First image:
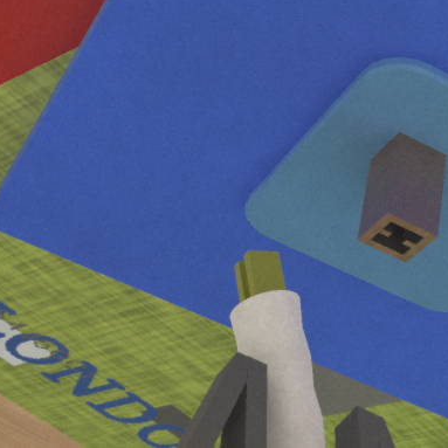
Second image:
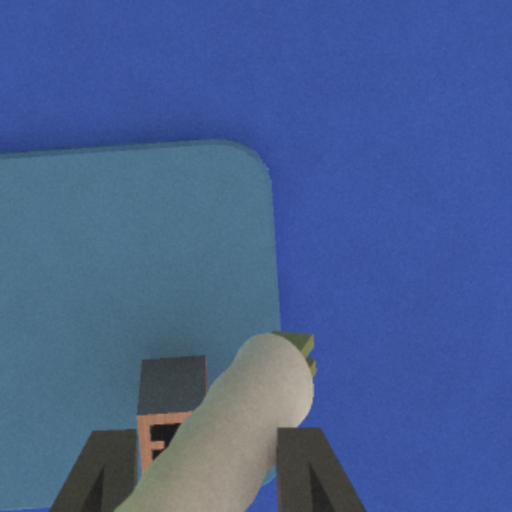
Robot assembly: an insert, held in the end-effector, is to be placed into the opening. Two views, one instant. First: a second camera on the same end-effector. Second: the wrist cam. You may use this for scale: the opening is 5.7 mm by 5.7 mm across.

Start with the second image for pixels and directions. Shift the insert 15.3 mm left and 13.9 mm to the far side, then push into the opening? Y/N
No. Swing the insert's rear end 22 deg right, pivoting on its leading end. Then make that move, and push it straight in.
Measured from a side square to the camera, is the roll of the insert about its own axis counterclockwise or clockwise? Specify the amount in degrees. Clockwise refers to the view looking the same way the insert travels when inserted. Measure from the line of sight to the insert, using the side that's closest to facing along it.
Counterclockwise, 36 deg
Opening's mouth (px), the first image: (397, 238)
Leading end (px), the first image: (256, 258)
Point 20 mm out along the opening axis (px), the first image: (380, 359)
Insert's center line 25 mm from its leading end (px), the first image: (284, 423)
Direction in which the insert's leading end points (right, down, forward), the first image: [-0.19, -0.84, 0.51]
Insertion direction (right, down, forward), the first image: [0.14, -0.74, 0.66]
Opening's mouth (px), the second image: (173, 444)
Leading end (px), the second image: (295, 350)
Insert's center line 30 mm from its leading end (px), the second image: (201, 484)
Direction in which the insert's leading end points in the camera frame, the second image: [0.34, -0.29, 0.90]
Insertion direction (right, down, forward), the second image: [-0.04, -0.27, 0.96]
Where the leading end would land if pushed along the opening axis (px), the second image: (293, 336)
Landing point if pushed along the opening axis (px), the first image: (261, 237)
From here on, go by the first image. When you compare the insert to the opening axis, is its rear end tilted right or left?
Right
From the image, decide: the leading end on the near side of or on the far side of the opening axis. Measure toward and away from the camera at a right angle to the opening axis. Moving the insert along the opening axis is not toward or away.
Far side
